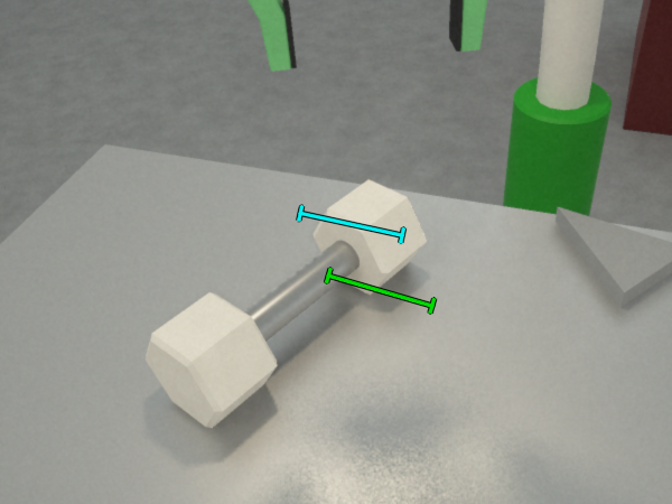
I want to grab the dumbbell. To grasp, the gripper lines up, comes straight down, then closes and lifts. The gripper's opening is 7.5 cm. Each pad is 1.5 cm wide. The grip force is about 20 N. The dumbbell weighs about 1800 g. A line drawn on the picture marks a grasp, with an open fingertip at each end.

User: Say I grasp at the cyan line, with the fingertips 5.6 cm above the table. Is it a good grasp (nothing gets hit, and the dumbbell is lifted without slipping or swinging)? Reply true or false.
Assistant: false
